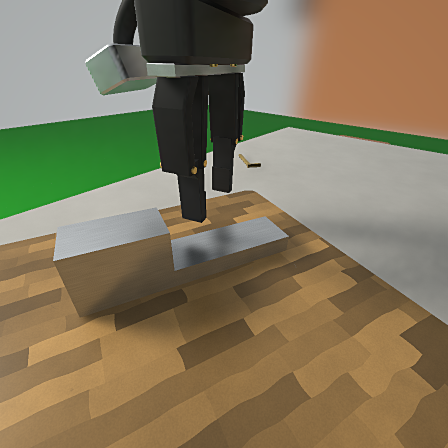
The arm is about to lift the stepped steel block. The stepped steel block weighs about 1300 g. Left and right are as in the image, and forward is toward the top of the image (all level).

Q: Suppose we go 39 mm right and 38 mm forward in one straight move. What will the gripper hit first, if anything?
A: Nothing
